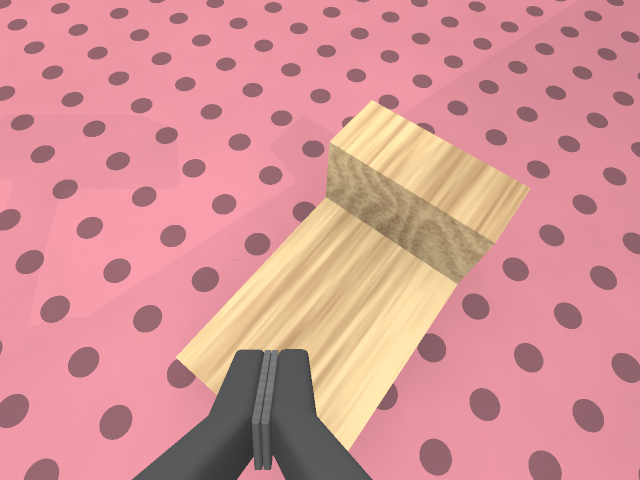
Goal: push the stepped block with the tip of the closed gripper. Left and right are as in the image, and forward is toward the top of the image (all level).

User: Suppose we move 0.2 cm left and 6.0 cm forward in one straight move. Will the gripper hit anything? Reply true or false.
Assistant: false

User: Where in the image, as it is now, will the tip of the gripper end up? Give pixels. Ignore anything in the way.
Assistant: (275, 185)

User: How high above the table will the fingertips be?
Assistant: 3.1 cm

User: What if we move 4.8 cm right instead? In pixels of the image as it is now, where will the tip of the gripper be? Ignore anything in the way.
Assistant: (449, 371)

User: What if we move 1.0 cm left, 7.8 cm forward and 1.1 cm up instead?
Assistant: (251, 123)
